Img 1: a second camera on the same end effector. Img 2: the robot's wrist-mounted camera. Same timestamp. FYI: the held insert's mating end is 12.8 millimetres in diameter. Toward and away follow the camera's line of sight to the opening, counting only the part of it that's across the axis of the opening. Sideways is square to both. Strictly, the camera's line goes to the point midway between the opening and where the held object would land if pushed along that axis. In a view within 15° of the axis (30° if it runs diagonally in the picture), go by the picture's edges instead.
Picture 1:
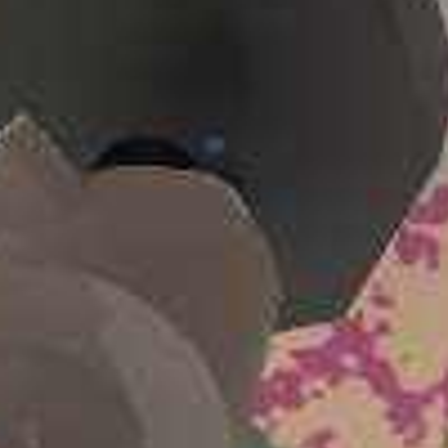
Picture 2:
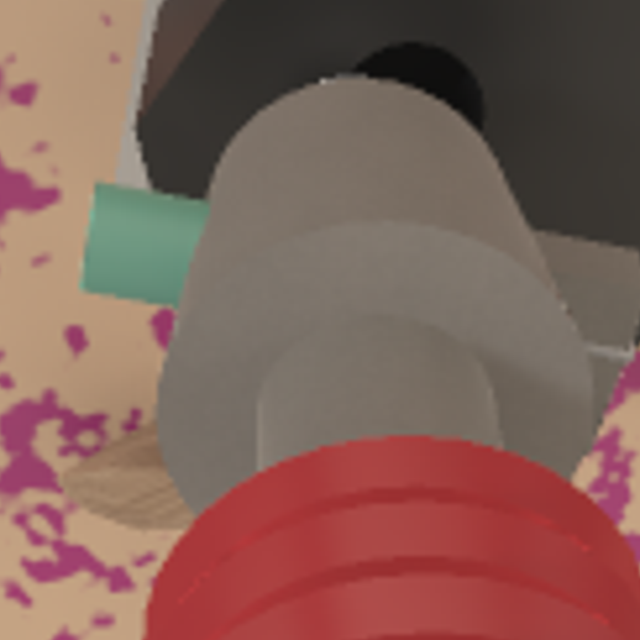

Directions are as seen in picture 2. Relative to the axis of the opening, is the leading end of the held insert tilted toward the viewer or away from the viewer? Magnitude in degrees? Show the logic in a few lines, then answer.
Leading end at [349, 137]
50 mm back along its center line: [378, 438]
If it were straight, that would be at [346, 441]
The difference has a component of 2.3 px toward the viewer
At about 11.2 px/mm, that's 2.3 / 11.2 = 0.2 mm
Its back end leans asin(0.2 / 50) = 0° that way
Answer: 0°
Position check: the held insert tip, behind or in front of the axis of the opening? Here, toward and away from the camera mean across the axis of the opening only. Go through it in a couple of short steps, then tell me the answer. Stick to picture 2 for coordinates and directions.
Picture 2: leading end at [349, 137], opening at [411, 112]
Picture 1: leading end at [195, 222], opening at [148, 193]
Let g be the gap along the axis, d the offset away from picture 2's camera, and s the offset to the right in picture 2
s ≈ -5.9 mm
In picture 2 it looks 2.0 mm out along the axis: 0.43 g + 0.9 d + 0.03 s = 2.0
In picture 1 it looks 0.2 mm out along the axis: 0.46 g - 0.88 d - 0.07 s = 0.2
Solving: g = 2.2 mm, d = 1.4 mm
Answer: Behind
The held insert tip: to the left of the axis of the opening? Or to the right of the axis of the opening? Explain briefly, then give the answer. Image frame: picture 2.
Leading end at [349, 137], opening at [411, 112]
Gap along the axis ≈ 2.1 mm
Pushed straight in, it lands at [349, 127]
Its miss has a component of 62.4 px to the left
Scale that way ≈ 10.61 px/mm
Offset = 62.4 / 10.61 = 5.9 mm
Answer: Left
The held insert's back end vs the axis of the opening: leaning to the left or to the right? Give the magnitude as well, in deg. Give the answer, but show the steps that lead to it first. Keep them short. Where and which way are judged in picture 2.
Leading end at [349, 137]
50 mm back along its center line: [378, 438]
If it were straight, that would be at [346, 441]
The difference has a component of 32.1 px to the right
At about 13.54 px/mm, that's 32.1 / 13.54 = 2.4 mm
Its back end leans asin(2.4 / 50) = 3° that way, so its leading end points to the left
Answer: Right, 3°
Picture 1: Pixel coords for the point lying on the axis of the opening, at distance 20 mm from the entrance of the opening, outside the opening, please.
[97, 273]
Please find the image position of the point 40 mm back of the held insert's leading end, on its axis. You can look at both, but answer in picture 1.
[71, 400]
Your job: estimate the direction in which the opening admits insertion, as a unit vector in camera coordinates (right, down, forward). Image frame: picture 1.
[0.00, -0.32, 0.95]
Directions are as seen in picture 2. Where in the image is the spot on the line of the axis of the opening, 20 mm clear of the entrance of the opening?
[416, 215]
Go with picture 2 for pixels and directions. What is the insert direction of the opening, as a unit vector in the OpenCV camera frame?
[-0.02, -0.64, 0.77]
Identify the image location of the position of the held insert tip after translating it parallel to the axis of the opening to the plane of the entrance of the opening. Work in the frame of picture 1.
[199, 214]
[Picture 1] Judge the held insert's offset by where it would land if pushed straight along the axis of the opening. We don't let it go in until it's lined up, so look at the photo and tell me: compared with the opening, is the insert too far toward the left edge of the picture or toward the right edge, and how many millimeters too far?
Toward the right edge, 6.0 mm
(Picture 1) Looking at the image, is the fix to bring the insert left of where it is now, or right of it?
The fix is to bring it left.
